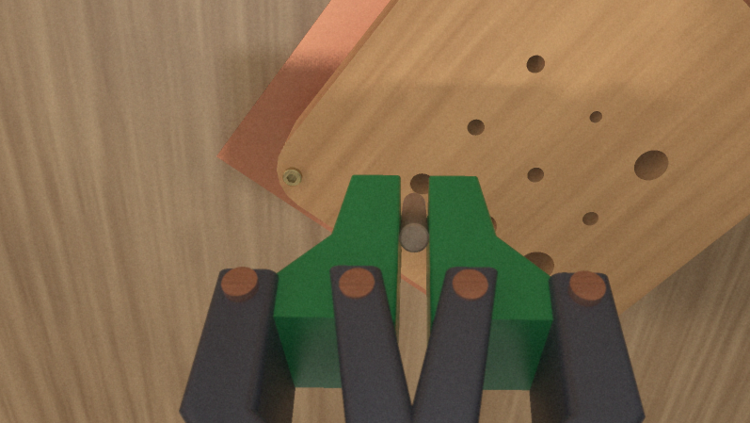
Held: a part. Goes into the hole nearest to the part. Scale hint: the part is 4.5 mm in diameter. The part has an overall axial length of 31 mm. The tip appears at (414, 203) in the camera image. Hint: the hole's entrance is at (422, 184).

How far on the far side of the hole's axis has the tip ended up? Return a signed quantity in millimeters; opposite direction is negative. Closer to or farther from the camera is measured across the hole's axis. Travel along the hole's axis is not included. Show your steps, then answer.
Tip at (414, 203), hole at (422, 184)
Gap along the axis ≈ 10.8 mm
Pushed straight in, it lands at (414, 178)
Its miss has a component of 5.5 px towards the camera
Scale that way ≈ 4.01 px/mm
Offset = 5.5 / 4.01 = 1.4 mm
Answer: -1.4
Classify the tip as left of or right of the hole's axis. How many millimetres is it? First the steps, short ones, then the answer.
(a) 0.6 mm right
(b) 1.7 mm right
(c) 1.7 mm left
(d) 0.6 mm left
Tip at (414, 203), hole at (422, 184)
Gap along the axis ≈ 10.8 mm
Pushed straight in, it lands at (414, 178)
Its miss has a component of 7.7 px left
Scale that way ≈ 4.54 px/mm
Offset = 7.7 / 4.54 = 1.7 mm
Answer: c
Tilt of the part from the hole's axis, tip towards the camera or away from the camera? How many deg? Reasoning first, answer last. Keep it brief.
If it were straight, the part would be seen about 30° from end-on
It's seen about 10° from end-on
Its rear end leans 30 - 10 = 20° towards the camera, so its tip points away from the camera
Answer: Away, 20°
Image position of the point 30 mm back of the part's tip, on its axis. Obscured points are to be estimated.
(414, 236)
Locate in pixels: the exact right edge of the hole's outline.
(433, 184)
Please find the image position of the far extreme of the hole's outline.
(422, 194)
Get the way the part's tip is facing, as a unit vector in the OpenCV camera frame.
[0.00, -0.13, 0.99]
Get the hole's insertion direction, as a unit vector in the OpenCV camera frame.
[0.01, -0.47, 0.88]
